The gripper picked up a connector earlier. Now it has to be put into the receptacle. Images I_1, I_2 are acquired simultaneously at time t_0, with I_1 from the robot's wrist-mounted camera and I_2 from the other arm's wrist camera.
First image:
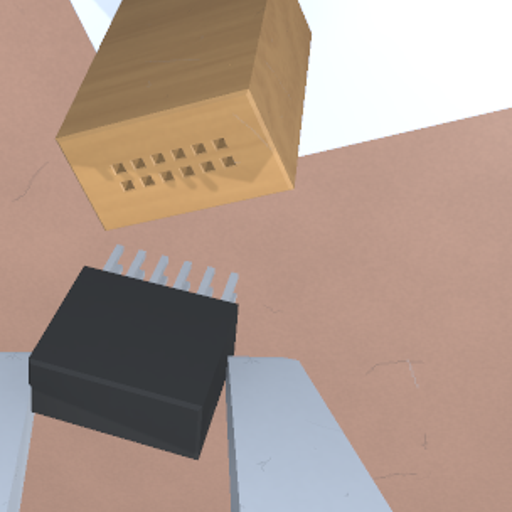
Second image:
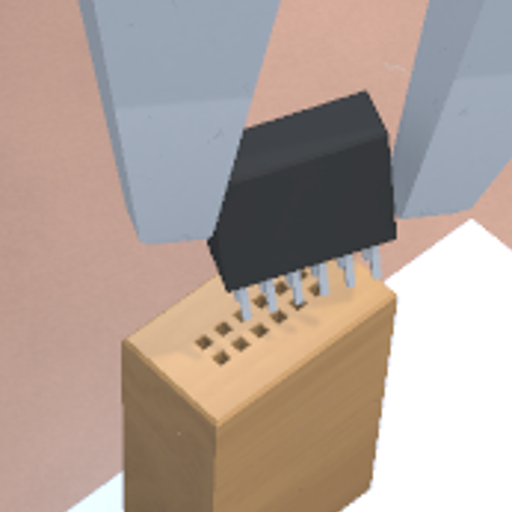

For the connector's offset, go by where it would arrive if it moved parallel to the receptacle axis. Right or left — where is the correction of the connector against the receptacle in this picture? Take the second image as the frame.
Left
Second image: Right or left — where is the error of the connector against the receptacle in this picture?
Right
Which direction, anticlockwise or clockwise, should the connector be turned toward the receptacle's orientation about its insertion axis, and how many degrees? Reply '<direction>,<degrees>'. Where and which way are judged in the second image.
anticlockwise,25
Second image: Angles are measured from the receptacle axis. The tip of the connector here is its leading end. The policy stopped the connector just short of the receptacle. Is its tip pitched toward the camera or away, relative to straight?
Its tip is pitched toward the camera.
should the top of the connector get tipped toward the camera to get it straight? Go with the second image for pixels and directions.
yes
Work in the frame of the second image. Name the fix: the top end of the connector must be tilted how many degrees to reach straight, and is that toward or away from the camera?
3 degrees toward the camera
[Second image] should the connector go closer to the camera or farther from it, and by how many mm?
farther from the camera, 4.3 mm
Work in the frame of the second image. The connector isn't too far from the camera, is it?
No, it isn't.
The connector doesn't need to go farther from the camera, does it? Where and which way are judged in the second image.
Yes, it does.
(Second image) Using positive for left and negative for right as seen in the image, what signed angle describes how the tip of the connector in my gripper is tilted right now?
-8°
